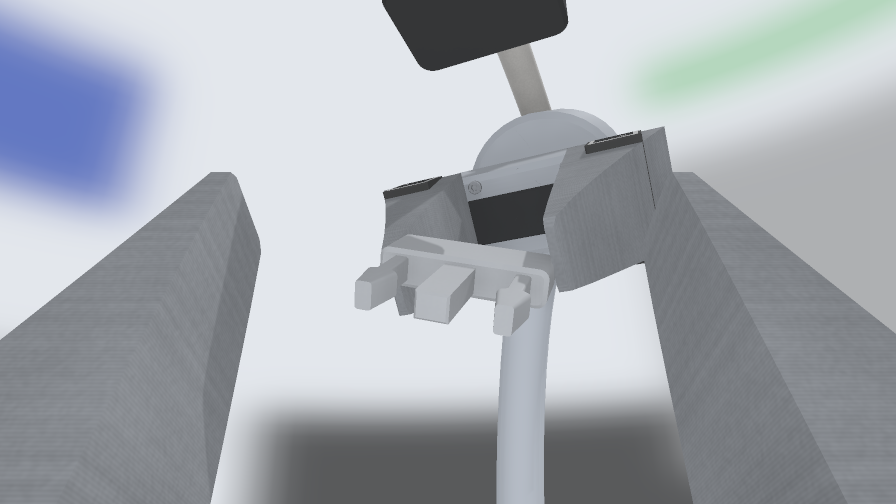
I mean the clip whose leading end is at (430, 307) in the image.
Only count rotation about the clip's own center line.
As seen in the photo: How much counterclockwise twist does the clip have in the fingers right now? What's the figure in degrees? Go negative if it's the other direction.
-19
